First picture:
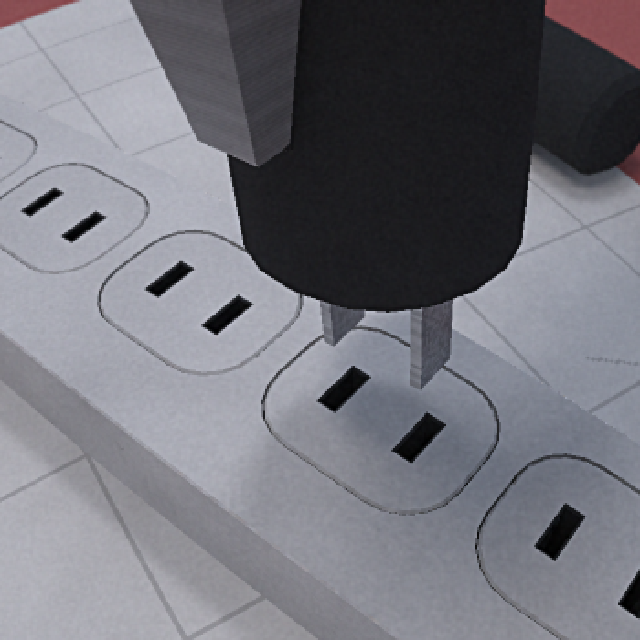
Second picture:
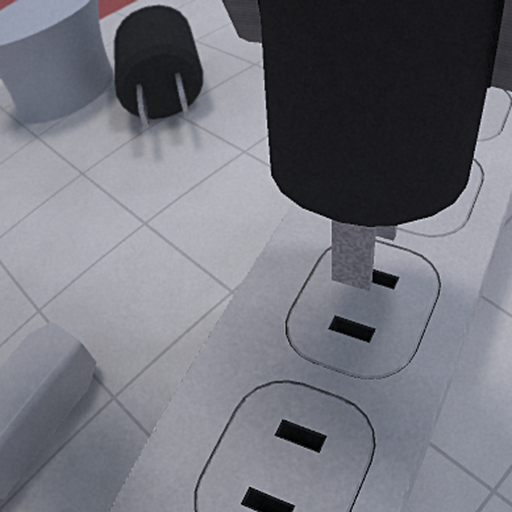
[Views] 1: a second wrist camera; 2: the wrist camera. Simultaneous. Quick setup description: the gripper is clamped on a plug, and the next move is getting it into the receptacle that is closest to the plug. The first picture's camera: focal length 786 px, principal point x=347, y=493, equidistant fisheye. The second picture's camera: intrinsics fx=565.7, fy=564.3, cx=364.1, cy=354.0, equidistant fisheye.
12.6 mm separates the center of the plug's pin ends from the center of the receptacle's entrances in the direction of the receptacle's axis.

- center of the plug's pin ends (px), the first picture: x=386, y=351
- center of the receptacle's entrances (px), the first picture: x=381, y=412
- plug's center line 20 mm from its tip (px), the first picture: x=381, y=217
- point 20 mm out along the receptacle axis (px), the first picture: x=390, y=309
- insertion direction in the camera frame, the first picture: [-0.02, 0.50, 0.86]
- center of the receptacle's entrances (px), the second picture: x=364, y=302
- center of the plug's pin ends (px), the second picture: x=365, y=258
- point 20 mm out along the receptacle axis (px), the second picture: x=365, y=228
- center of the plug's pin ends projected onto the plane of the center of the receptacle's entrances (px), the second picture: x=364, y=301
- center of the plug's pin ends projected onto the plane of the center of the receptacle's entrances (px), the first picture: x=380, y=412
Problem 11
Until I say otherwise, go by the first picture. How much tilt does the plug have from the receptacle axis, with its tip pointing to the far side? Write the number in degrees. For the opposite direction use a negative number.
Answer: -4
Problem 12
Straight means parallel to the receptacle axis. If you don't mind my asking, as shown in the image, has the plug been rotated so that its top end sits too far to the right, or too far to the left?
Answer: Its top end sits 5° too far to the left.
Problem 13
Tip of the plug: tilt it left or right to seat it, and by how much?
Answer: Left by 5°
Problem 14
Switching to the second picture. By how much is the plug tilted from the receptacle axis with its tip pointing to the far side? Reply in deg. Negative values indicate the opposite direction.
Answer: -6
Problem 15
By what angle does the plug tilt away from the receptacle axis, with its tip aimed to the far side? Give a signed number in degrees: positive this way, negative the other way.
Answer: -6
